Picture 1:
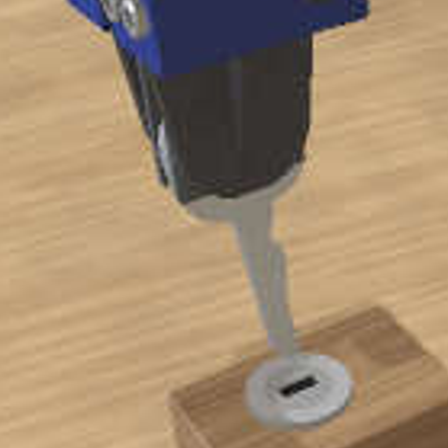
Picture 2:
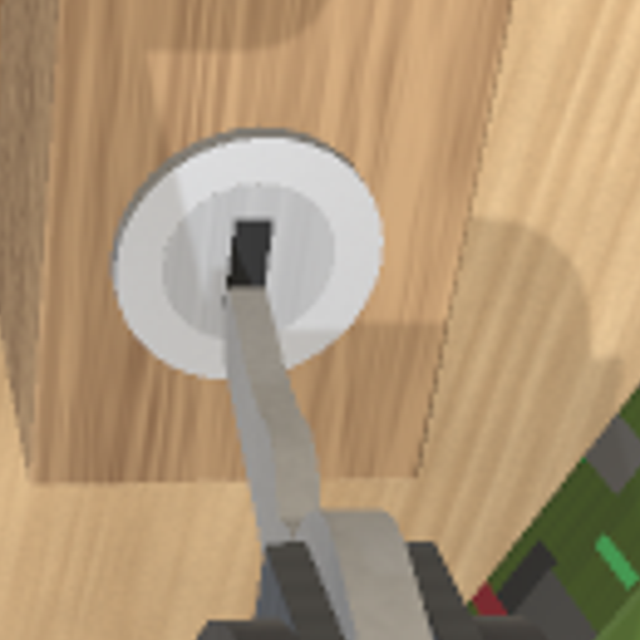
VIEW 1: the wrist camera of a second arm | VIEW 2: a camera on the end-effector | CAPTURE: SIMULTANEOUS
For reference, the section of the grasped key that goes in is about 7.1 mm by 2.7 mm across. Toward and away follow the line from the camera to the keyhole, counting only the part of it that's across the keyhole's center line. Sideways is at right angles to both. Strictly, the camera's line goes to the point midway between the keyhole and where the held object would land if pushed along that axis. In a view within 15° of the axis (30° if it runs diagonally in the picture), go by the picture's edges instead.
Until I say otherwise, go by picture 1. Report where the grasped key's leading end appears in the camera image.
[292, 352]
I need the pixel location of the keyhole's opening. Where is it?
[298, 386]
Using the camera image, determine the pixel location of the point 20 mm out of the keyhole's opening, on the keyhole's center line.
[288, 302]
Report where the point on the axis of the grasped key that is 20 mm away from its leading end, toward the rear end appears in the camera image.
[268, 267]
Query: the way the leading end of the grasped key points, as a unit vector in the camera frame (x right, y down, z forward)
[0.23, 0.71, 0.67]
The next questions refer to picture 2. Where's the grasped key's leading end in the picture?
[244, 300]
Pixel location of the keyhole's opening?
[248, 263]
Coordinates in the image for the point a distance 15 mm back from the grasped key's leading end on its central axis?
[272, 423]
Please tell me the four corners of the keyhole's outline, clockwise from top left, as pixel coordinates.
[234, 219], [274, 218], [262, 306], [223, 307]
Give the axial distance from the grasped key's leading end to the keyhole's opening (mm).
6.9 mm
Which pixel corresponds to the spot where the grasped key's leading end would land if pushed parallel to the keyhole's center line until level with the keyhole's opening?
[227, 259]
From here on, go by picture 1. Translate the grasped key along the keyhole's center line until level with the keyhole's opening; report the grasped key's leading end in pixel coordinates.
[296, 380]
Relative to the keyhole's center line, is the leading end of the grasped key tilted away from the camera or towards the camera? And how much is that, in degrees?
towards, 1°
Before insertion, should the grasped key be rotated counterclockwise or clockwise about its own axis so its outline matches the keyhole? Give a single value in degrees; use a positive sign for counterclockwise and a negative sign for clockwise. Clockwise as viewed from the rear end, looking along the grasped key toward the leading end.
0
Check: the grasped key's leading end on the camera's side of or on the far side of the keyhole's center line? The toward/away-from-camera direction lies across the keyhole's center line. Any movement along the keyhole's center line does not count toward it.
far side
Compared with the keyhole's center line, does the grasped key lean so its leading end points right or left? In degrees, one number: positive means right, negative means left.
7
